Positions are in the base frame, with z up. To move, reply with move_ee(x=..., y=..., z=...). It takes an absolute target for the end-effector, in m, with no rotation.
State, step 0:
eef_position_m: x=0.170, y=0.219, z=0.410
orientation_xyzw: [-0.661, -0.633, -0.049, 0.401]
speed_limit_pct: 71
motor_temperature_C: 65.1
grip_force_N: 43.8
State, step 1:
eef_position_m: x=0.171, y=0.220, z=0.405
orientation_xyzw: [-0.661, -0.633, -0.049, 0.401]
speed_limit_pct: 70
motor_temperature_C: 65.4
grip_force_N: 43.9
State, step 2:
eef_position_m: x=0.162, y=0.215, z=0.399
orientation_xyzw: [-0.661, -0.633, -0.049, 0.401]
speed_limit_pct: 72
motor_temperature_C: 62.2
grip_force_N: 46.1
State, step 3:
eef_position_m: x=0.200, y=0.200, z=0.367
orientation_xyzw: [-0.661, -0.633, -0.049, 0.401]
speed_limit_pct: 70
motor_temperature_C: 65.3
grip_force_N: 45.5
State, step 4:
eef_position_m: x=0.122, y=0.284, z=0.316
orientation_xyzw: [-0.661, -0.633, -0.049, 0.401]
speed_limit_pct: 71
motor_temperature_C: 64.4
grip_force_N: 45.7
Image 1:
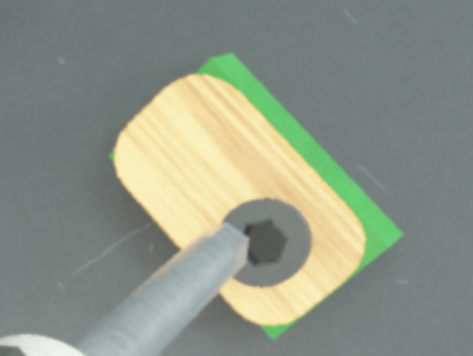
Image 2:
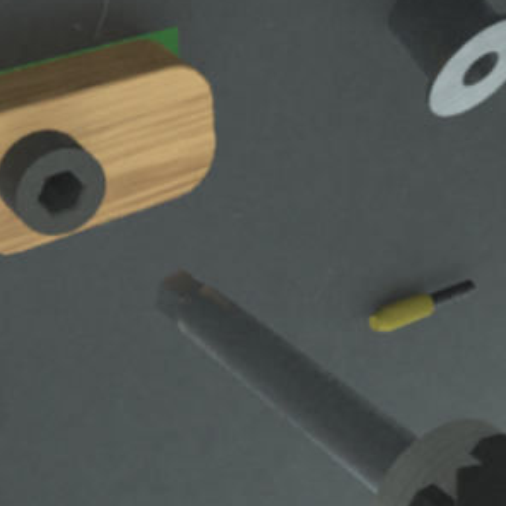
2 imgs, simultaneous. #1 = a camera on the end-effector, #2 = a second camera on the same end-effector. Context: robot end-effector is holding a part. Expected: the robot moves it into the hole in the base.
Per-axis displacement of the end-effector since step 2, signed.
x=-0.040, y=0.069, z=-0.083
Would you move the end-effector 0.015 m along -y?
move_ee(x=0.122, y=0.269, z=0.316)
